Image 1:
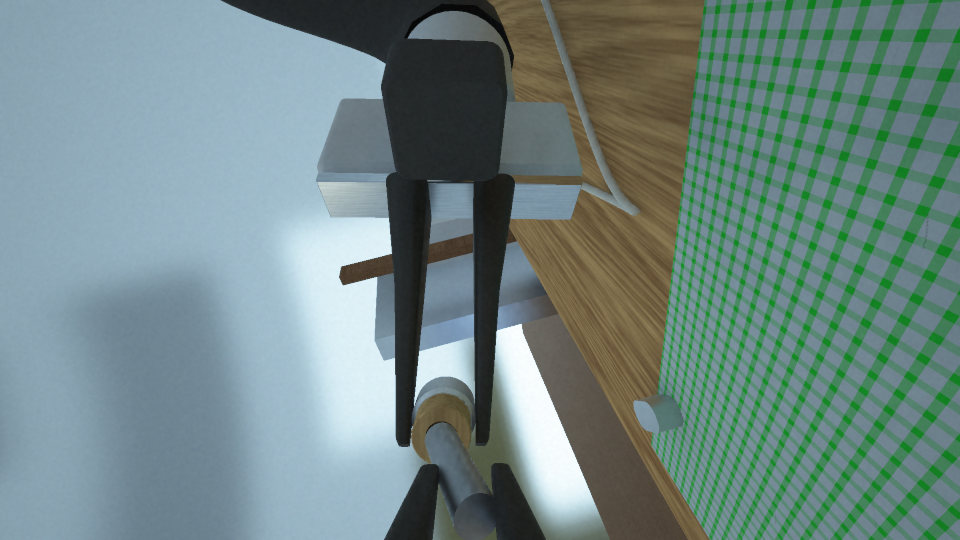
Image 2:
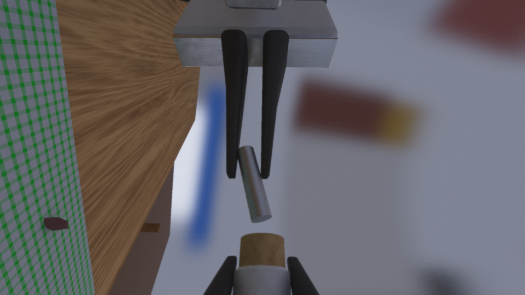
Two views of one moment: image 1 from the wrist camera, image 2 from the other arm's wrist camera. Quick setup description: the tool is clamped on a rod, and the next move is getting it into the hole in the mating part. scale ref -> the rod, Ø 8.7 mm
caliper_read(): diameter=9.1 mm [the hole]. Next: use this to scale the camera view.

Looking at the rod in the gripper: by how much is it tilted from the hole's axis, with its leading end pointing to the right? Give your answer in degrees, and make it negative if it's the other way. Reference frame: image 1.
-14
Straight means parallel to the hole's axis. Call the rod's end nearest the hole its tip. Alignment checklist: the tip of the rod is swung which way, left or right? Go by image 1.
left
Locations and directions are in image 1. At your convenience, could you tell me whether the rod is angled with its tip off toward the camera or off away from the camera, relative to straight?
Away
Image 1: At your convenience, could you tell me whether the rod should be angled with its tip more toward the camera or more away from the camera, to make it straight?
Toward
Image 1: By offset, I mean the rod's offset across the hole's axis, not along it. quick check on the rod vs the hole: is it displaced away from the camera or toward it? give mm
toward the camera, 3 mm
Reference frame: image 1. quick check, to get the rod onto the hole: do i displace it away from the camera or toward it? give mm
away from the camera, 3 mm
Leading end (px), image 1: x=440, y=438
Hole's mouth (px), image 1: x=441, y=436
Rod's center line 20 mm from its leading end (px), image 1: x=458, y=477
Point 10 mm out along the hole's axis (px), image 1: x=438, y=455
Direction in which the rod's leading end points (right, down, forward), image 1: [-0.29, 0.00, 0.96]
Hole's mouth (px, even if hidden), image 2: x=262, y=238
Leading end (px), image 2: x=261, y=219
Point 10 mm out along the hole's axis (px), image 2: x=262, y=213
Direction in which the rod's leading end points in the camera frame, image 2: [0.24, 0.80, -0.54]
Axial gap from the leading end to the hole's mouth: 7 mm
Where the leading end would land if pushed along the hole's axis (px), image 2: x=261, y=236
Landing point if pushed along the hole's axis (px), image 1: x=442, y=427
